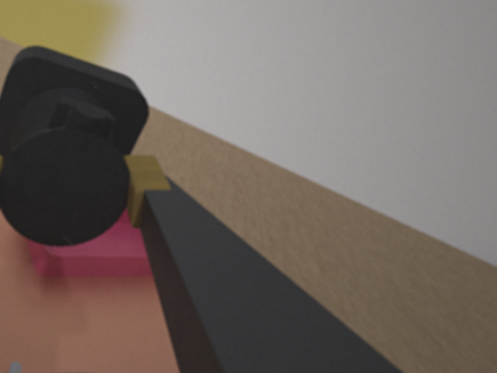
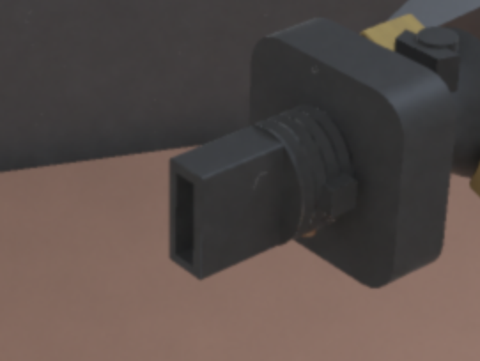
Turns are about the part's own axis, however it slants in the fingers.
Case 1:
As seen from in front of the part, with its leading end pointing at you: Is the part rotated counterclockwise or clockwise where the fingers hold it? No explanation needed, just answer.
Counterclockwise
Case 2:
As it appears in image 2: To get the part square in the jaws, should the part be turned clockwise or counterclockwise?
Clockwise
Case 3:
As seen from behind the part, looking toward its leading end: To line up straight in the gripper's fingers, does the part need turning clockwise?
No
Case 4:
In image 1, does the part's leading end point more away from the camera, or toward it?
Away
